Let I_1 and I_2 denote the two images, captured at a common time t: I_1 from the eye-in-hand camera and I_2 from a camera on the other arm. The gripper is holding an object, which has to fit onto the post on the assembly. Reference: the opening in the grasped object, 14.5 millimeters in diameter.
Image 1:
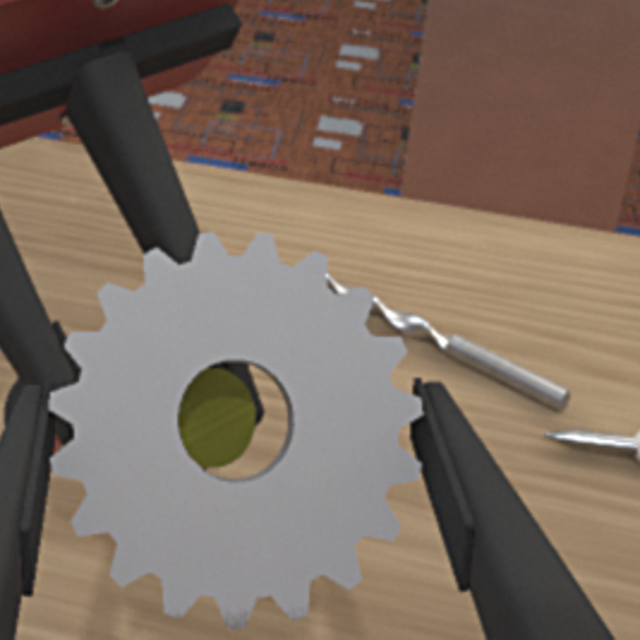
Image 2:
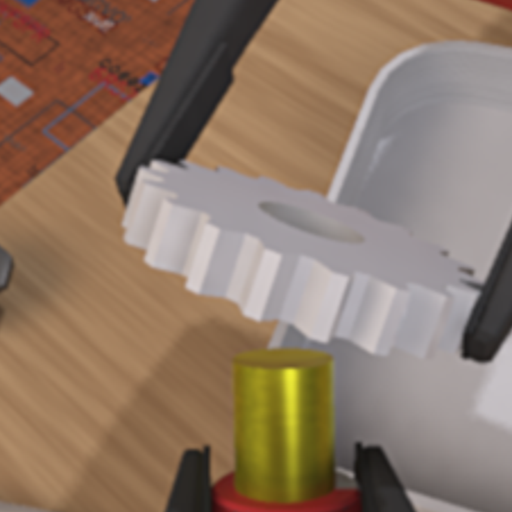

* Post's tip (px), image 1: [212, 417]
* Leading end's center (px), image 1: [232, 419]
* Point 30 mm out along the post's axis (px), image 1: [312, 419]
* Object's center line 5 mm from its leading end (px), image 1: [234, 419]
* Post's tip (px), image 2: [282, 358]
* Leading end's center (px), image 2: [292, 277]
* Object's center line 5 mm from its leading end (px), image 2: [304, 242]
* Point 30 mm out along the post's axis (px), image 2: [277, 128]
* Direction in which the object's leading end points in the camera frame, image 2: [-0.31, 0.94, 0.13]
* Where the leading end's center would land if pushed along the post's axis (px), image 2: [294, 358]
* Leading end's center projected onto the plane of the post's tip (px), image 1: [201, 418]

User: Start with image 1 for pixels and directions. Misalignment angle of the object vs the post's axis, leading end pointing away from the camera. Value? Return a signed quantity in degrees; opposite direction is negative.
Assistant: 21

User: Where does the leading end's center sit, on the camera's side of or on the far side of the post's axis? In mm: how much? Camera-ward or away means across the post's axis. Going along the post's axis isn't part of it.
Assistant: 1.6 mm to the camera's side

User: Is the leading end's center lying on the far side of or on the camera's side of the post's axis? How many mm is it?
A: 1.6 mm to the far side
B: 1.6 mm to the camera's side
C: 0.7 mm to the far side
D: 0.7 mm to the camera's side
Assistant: B

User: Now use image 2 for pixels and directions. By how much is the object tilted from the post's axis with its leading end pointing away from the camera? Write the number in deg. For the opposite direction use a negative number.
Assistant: 7

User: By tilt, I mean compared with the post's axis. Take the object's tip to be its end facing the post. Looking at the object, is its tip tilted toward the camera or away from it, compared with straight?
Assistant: away
